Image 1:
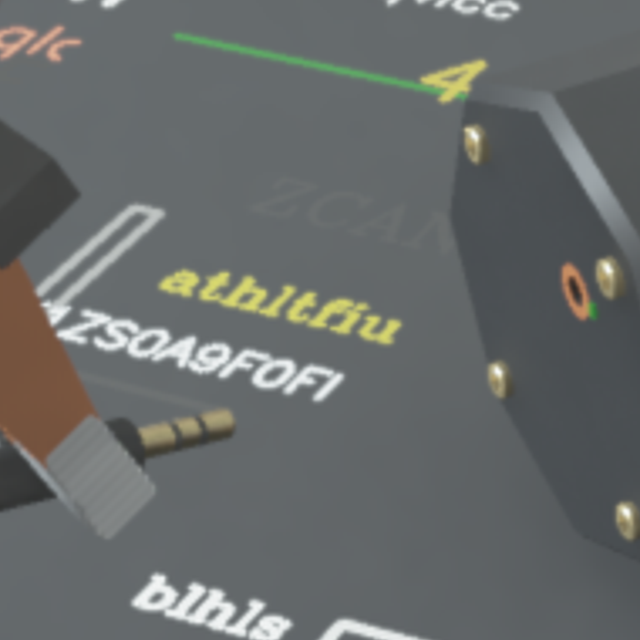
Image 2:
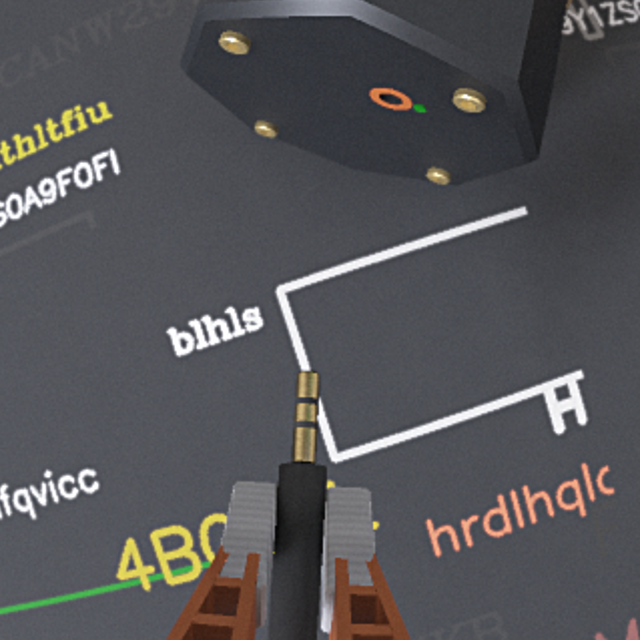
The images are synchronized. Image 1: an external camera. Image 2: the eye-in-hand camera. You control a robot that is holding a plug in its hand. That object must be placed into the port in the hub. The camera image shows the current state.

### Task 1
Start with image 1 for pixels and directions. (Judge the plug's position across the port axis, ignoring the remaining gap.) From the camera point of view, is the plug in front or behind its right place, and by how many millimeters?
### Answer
Behind, 1.2 mm
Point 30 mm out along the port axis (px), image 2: (336,279)
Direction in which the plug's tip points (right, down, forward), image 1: [0.66, -0.19, 0.72]

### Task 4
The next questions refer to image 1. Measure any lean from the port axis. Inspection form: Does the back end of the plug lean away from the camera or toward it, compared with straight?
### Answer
The back end leans 21.5° toward the camera.
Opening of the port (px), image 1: (575,291)
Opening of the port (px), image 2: (390,98)

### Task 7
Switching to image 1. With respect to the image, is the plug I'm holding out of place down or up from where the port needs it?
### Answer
down

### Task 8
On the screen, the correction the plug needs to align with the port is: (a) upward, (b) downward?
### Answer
(a) upward
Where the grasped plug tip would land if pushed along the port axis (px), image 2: (390,104)
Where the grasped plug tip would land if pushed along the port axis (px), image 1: (577,305)
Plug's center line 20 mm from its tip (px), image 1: (81,459)
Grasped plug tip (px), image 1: (228,422)
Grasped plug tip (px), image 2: (308,372)
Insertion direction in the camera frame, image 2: [0.30, -0.95, -0.02]
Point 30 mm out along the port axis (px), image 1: (341,369)
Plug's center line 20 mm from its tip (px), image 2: (300,508)

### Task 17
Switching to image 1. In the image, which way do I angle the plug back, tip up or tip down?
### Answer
Tip up
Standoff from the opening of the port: 44.1 mm
